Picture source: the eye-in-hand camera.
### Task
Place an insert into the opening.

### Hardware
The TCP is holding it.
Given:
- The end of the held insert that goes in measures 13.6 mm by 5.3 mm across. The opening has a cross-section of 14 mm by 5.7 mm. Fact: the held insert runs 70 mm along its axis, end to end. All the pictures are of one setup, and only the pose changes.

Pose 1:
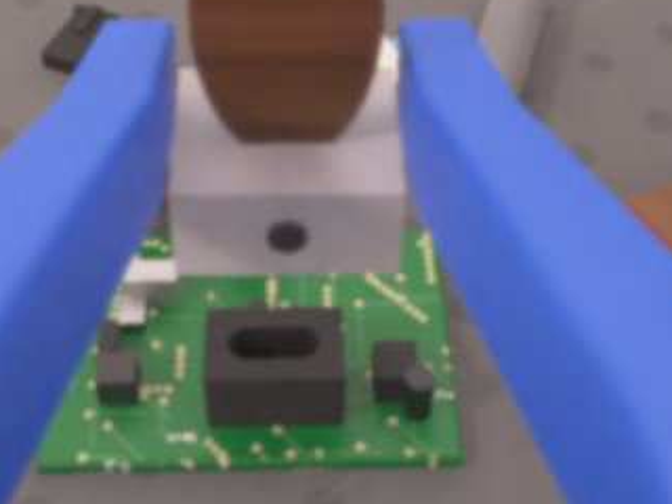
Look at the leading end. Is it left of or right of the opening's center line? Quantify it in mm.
2 mm right

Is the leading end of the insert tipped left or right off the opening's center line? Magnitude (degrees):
1° left

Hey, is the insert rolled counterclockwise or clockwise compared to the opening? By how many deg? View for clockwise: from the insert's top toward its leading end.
0°

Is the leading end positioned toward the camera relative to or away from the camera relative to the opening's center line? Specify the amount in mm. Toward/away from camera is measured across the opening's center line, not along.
2 mm toward

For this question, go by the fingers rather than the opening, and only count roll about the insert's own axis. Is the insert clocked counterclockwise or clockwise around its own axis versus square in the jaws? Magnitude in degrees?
0°
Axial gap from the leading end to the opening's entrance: 21 mm

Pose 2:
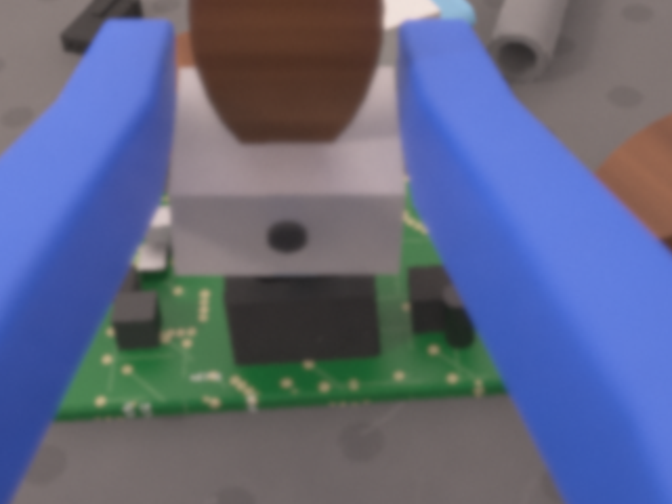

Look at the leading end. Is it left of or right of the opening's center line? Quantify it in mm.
2 mm left

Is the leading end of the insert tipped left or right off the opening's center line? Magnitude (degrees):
5° left

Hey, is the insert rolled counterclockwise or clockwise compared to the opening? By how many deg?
0°

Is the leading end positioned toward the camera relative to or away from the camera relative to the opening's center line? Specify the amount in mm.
1 mm toward

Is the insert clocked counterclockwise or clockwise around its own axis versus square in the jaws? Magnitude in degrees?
0°
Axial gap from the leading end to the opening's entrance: 2 mm

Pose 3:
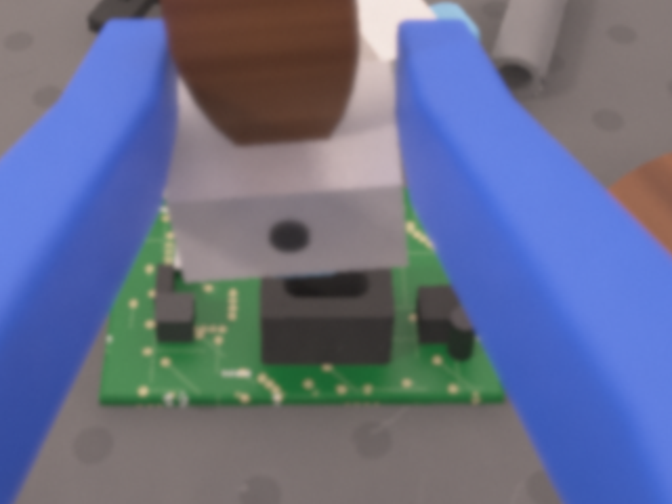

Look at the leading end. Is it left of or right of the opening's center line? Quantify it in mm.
3 mm left

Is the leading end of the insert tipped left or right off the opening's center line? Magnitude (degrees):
6° right

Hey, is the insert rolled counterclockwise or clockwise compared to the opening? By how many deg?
0°

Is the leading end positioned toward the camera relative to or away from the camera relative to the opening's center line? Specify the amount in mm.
14 mm toward

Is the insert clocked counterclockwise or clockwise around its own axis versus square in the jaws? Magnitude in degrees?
0°
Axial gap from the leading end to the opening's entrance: 22 mm

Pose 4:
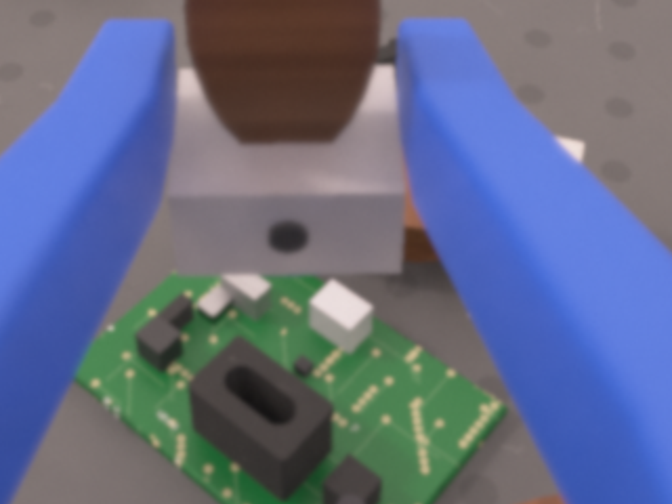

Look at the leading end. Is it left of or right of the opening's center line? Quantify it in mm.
5 mm right

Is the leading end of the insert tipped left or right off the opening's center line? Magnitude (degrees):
1° right

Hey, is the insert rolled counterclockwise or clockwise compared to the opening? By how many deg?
41° counterclockwise

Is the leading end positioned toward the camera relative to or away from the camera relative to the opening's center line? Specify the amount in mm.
4 mm toward

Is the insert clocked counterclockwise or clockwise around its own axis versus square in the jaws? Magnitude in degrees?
0°
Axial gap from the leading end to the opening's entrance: 38 mm

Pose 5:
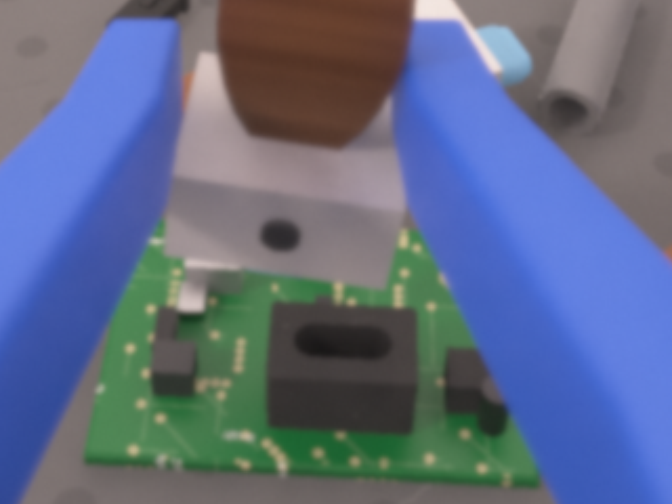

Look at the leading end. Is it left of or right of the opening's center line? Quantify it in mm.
10 mm left

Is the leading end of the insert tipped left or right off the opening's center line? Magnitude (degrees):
6° left

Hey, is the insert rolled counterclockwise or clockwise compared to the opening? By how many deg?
3° clockwise

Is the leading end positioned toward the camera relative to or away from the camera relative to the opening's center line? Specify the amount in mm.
6 mm away

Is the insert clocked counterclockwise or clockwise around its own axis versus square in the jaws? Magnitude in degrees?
6° clockwise
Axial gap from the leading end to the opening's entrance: 10 mm

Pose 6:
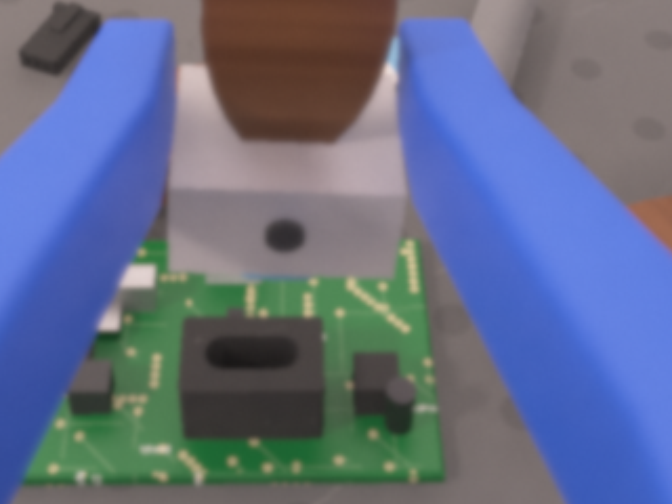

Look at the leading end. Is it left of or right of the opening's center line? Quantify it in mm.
4 mm right

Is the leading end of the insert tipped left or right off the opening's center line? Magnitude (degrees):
3° left

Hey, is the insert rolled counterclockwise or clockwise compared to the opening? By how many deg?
0°

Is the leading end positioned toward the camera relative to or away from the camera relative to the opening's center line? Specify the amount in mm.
1 mm away

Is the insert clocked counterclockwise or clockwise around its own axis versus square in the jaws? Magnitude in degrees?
0°
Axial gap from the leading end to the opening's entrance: 18 mm

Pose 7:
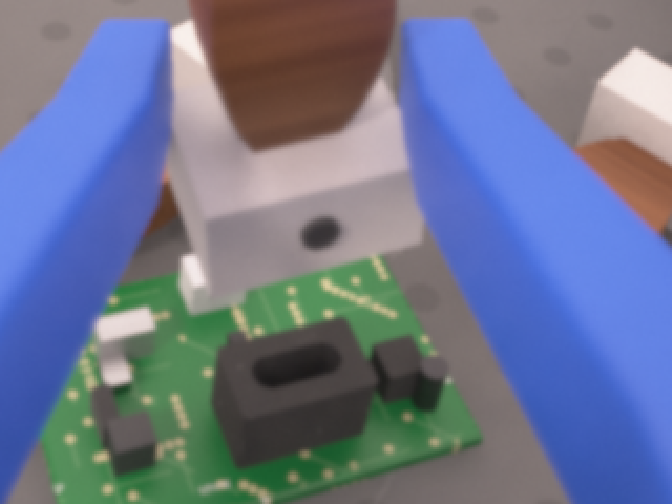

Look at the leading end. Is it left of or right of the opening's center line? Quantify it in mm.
4 mm left

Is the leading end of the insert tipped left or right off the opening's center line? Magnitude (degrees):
6° right

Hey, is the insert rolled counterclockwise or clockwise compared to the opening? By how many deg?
3° clockwise

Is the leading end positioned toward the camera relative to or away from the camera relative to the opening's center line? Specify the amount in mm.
2 mm away

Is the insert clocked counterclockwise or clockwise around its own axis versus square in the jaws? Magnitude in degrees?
18° counterclockwise
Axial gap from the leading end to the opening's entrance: 19 mm

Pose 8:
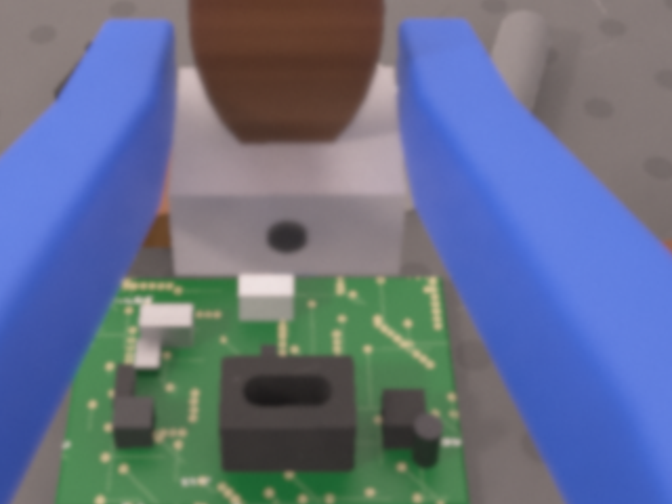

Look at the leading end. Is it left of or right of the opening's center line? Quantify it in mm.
0 mm

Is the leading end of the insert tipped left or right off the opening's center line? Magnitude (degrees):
0°

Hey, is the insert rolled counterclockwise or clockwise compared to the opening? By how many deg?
0°

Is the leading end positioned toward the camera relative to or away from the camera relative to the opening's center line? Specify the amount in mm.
0 mm

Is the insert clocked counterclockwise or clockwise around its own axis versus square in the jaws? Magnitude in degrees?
0°
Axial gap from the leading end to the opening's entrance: 31 mm
